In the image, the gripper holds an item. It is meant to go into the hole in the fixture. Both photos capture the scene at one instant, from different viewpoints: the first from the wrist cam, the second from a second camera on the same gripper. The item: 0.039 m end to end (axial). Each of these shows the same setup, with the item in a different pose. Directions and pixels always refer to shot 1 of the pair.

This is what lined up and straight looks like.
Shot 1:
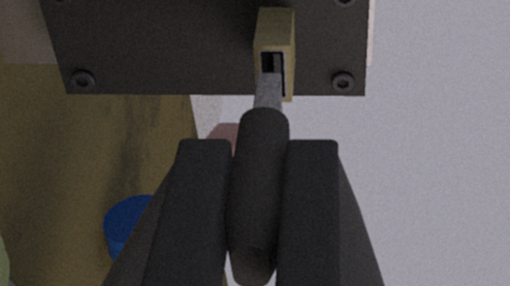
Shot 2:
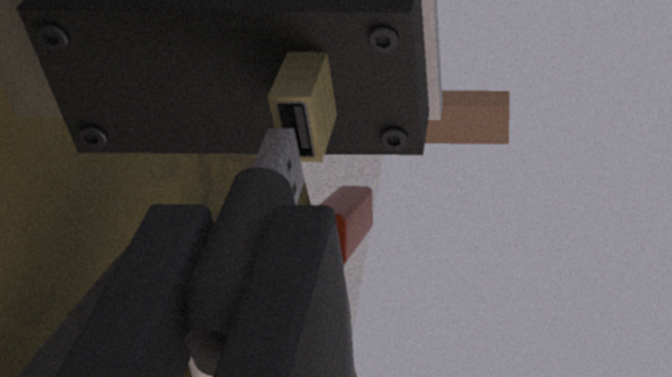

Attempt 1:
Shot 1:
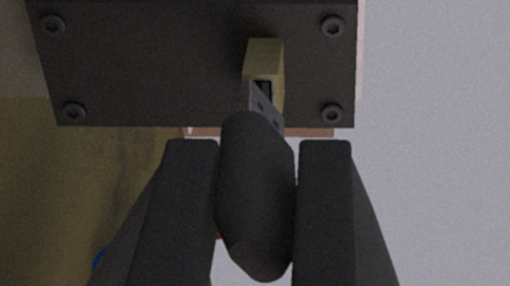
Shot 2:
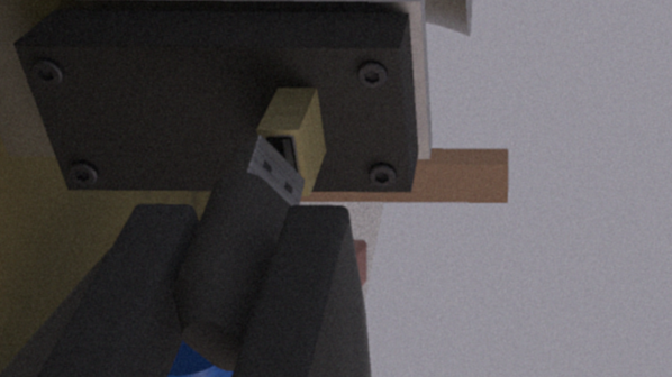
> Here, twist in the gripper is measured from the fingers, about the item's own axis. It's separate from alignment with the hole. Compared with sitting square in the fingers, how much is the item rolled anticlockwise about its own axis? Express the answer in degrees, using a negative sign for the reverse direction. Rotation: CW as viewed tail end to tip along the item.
31
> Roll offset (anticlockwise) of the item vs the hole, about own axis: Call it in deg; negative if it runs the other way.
31
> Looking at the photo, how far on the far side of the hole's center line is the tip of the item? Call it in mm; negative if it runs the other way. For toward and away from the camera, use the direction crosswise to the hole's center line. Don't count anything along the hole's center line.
-3.8
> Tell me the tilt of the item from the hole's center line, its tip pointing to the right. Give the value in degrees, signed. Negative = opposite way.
-5

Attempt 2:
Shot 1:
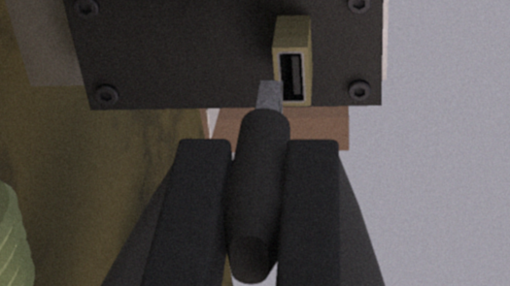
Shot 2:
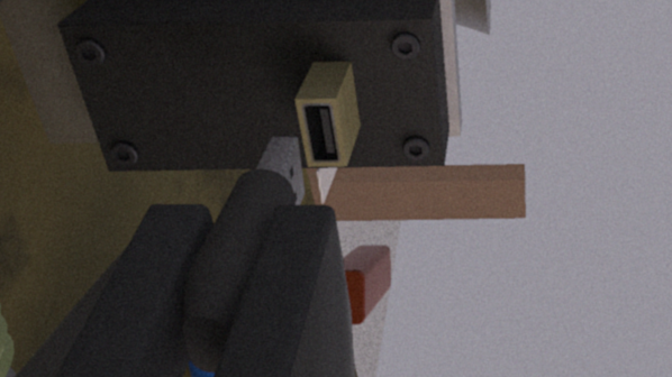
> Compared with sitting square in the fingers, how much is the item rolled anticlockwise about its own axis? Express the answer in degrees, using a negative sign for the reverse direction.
-1
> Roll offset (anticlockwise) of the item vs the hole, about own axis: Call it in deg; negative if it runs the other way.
-3
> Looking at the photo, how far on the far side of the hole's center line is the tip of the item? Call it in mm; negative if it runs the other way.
0.6
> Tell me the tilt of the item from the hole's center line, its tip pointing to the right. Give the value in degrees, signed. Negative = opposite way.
0

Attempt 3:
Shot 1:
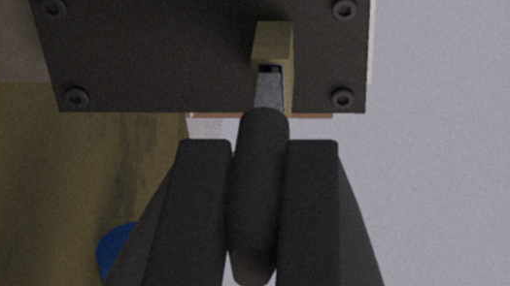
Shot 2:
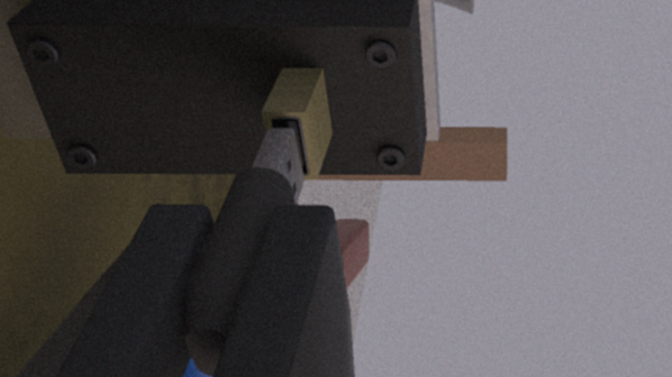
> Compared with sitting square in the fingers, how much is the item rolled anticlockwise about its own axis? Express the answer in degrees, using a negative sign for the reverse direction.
0
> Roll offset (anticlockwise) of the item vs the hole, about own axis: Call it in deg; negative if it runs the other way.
0
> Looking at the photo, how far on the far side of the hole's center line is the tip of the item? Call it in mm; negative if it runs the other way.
-0.1

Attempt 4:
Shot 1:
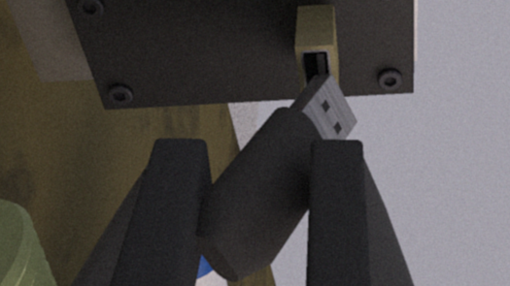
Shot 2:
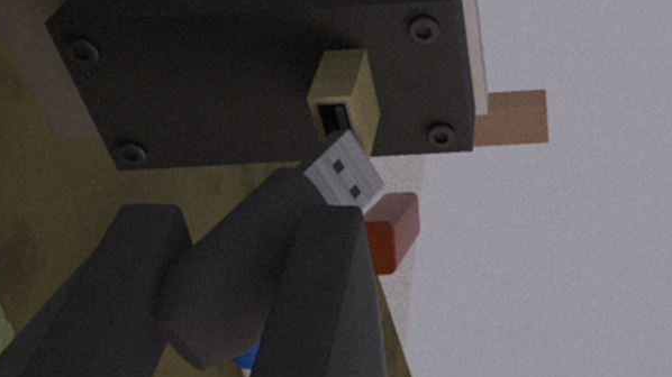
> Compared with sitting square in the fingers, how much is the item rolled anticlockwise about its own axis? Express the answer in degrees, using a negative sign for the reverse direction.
29
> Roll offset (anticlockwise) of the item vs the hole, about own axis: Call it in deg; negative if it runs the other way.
23
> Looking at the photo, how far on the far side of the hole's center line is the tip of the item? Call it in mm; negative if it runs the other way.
2.9
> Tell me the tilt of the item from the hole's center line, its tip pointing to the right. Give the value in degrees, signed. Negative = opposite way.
29
